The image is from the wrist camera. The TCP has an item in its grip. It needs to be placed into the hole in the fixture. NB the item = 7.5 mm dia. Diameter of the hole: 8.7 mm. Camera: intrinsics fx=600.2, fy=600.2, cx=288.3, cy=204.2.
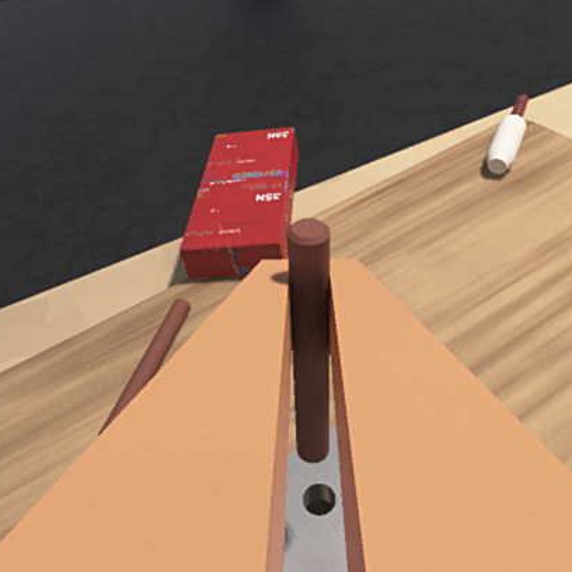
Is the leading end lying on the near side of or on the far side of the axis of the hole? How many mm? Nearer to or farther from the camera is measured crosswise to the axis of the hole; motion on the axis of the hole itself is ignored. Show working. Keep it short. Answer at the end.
Leading end at (312, 450), hole at (319, 499)
Gap along the axis ≈ 26.6 mm
Pushed straight in, it lands at (318, 513)
Its miss has a component of 14.2 px to the near side
Scale that way ≈ 3.82 px/mm
Offset = 14.2 / 3.82 = 3.7 mm
Answer: near side, 3.7 mm
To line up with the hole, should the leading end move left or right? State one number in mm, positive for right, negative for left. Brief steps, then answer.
Leading end at (312, 450), hole at (319, 499)
Gap along the axis ≈ 26.6 mm
Pushed straight in, it lands at (318, 513)
Its miss has a component of 1.7 px left
Scale that way ≈ 3.91 px/mm
Offset = 1.7 / 3.91 = 0.4 mm
Answer: 0.4
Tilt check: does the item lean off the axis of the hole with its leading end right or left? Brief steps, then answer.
Leading end at (312, 450)
50 mm back along its center line: (309, 286)
If it were straight, that would be at (297, 287)
The difference has a component of 12.2 px right
At about 5.5 px/mm, that's 12.2 / 5.5 = 2.2 mm
Its tail end leans asin(2.2 / 50) = 3° that way, so its leading end points left
Answer: left
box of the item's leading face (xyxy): [300, 440, 325, 462]
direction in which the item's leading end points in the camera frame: [0.03, 0.83, 0.56]
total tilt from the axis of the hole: 3 degrees
